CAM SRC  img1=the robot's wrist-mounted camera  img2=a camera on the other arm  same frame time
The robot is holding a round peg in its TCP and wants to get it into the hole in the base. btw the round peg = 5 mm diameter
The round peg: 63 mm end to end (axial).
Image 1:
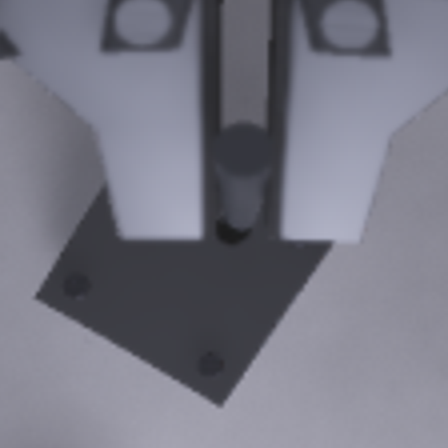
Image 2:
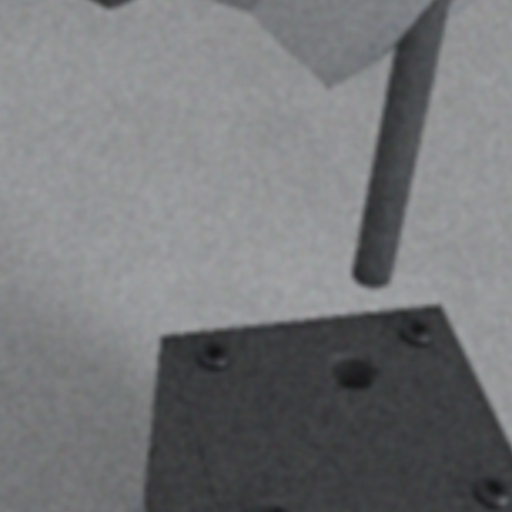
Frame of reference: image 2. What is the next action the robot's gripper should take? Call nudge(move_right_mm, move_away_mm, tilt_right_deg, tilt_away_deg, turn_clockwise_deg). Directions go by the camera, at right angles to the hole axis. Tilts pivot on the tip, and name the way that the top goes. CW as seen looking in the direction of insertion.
nudge(0.1, -1.8, 0, 0, 0)
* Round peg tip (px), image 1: (241, 213)
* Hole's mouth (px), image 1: (232, 227)
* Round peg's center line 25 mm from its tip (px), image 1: (241, 196)
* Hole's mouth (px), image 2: (353, 371)
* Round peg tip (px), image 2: (371, 275)
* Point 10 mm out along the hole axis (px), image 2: (365, 313)
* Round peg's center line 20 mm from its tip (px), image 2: (397, 145)
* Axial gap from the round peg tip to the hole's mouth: 14.6 mm
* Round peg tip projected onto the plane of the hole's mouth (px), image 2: (354, 361)
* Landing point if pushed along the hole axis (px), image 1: (241, 221)
